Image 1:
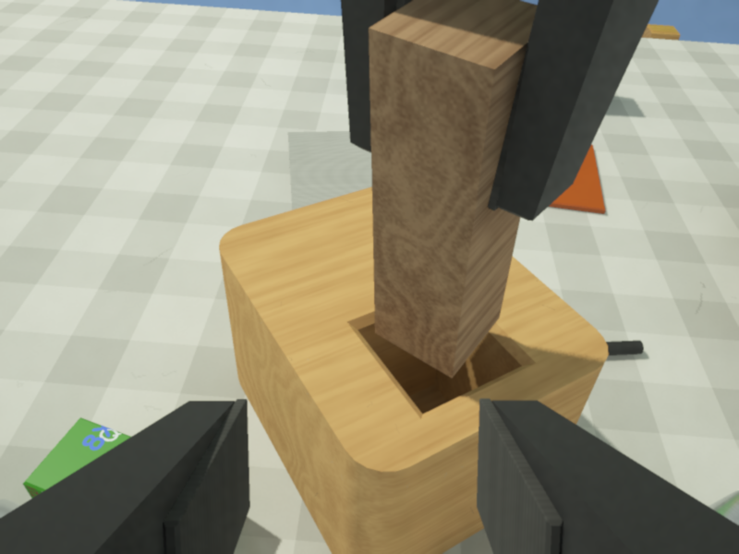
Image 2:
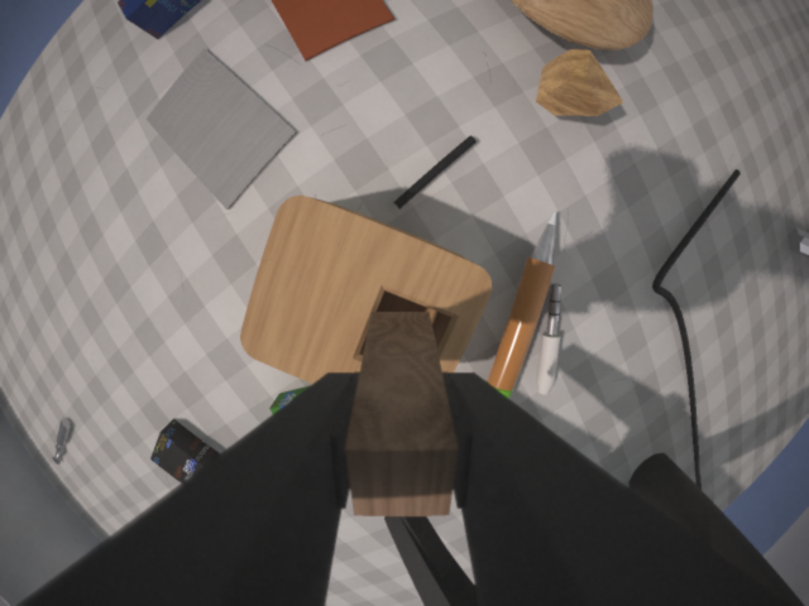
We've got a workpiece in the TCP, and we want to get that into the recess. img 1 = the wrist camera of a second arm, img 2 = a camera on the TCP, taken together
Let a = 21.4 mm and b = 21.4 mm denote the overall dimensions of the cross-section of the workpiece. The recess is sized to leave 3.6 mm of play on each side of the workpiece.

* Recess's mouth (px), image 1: [439, 342]
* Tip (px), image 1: [437, 325]
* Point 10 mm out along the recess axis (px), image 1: [444, 312]
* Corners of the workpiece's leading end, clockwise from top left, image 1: [425, 279], [499, 318], [451, 378], [374, 332]
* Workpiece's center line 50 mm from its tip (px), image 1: [454, 151]
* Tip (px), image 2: [400, 337]
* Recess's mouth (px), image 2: [404, 337]
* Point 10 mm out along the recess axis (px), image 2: [405, 346]
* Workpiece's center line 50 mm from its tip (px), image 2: [401, 417]
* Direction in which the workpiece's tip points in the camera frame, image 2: [-0.01, -0.33, 0.94]
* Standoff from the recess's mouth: 4 mm
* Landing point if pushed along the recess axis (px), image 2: [400, 334]
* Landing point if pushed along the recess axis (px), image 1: [435, 335]
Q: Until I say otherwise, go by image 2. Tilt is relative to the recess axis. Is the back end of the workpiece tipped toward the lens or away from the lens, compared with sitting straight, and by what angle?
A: Away from the lens, 6°
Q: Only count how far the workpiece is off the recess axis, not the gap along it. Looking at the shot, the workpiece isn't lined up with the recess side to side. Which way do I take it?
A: Right
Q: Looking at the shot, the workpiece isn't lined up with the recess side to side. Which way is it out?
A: Left
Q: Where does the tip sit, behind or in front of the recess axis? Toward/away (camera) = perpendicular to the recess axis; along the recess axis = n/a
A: In front
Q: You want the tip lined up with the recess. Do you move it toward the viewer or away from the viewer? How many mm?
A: Away, 1 mm
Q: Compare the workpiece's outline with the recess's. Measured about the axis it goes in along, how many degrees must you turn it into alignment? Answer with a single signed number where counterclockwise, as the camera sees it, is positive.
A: -22 degrees
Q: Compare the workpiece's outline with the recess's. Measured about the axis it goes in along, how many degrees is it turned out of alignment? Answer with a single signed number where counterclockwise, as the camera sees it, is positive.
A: +22 degrees
